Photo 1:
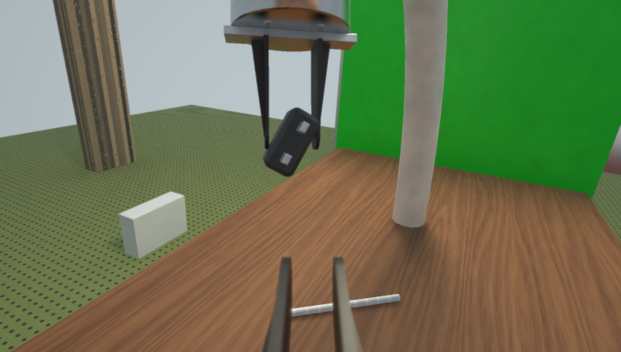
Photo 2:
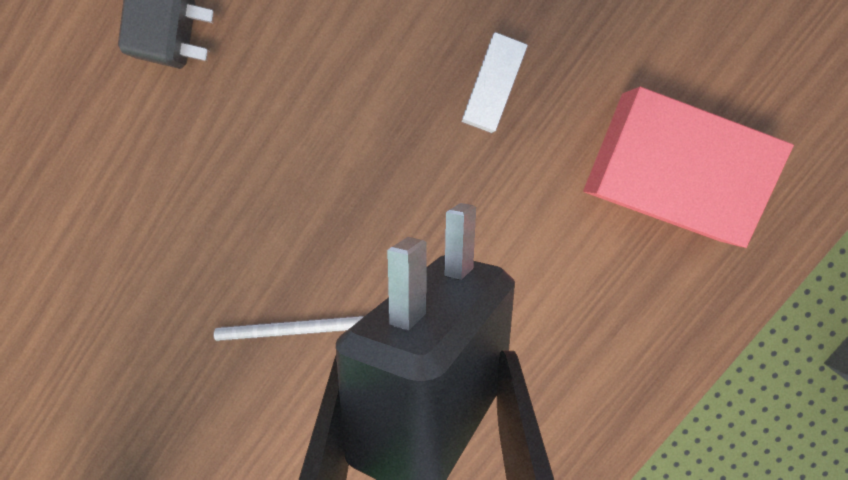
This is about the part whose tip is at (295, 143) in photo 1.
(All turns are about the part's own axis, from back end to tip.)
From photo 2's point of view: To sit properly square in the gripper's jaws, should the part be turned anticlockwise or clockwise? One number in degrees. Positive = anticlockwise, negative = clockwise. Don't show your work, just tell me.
29
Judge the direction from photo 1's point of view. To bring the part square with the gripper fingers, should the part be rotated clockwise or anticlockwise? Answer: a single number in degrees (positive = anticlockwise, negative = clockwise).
29
